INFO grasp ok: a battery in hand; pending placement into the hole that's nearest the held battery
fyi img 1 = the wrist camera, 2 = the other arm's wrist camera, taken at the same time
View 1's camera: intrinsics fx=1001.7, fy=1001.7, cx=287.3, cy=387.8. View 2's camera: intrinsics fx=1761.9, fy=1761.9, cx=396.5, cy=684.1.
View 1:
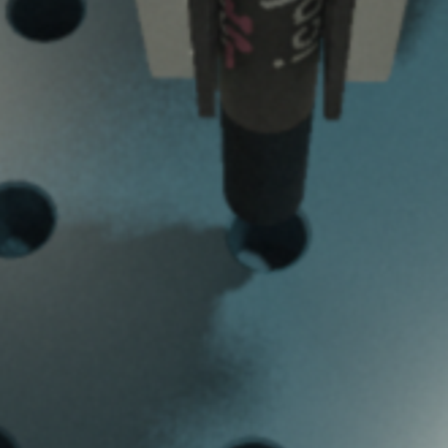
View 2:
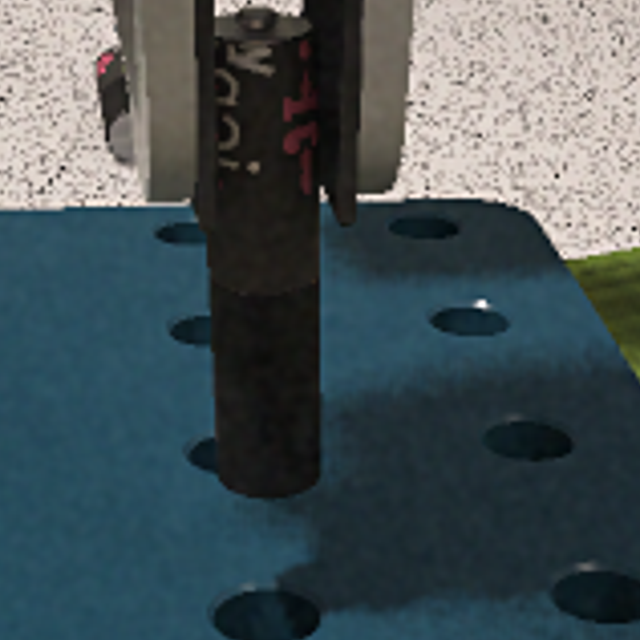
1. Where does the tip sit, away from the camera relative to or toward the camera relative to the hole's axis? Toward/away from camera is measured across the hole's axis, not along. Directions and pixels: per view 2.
Away
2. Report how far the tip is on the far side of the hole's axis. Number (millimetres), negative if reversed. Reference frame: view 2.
+2
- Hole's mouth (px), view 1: (268, 233)
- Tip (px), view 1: (263, 190)
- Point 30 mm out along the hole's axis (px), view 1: (269, 111)
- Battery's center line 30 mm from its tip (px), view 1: (269, 40)
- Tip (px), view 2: (269, 476)
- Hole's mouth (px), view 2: (267, 612)
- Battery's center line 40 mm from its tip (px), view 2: (258, 72)
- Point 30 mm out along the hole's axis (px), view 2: (265, 347)
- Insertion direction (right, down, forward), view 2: [-0.04, 0.82, 0.57]
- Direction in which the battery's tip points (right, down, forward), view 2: [-0.02, 0.82, 0.57]
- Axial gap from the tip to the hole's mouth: 15 mm
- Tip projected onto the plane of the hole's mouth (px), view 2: (270, 603)
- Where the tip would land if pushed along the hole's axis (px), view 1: (263, 244)
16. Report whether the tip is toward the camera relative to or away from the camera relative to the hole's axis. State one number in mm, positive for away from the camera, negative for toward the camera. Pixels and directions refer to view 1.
-2
